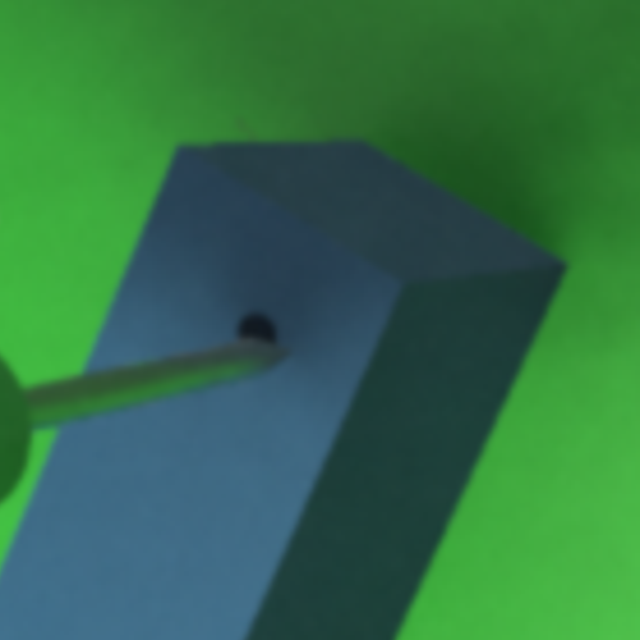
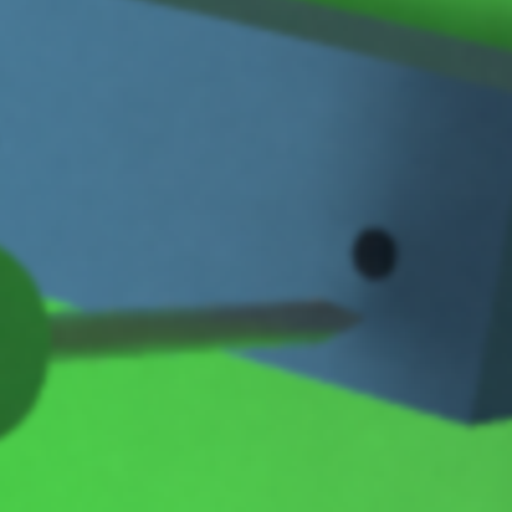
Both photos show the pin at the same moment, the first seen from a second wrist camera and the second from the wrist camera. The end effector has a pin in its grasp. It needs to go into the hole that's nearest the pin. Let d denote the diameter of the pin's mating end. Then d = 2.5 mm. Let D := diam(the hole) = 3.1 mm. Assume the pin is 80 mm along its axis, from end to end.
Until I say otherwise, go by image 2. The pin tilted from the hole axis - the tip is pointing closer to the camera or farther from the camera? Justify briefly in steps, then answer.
If it were straight, the pin would be seen about 35° from end-on
It's seen about 38° from end-on
Its rear end leans 38 - 35 = 3° farther from the camera, so its tip points closer to the camera
Answer: closer

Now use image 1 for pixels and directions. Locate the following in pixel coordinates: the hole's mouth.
(256, 336)

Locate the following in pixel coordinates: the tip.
(289, 351)

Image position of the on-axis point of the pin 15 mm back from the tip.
(135, 385)

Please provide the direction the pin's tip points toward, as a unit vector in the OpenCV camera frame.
[0.43, -0.10, 0.90]

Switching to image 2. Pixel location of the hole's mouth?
(374, 254)

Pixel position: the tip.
(361, 318)

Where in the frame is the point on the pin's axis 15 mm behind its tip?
(180, 329)

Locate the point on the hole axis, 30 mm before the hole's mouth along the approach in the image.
(10, 277)

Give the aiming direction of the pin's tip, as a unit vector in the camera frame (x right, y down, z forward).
[0.47, 0.03, 0.88]

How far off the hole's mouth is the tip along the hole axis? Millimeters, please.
1.5 mm

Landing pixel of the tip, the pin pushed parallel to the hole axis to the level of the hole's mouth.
(377, 316)

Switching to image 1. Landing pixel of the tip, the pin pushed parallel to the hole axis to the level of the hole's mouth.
(303, 349)
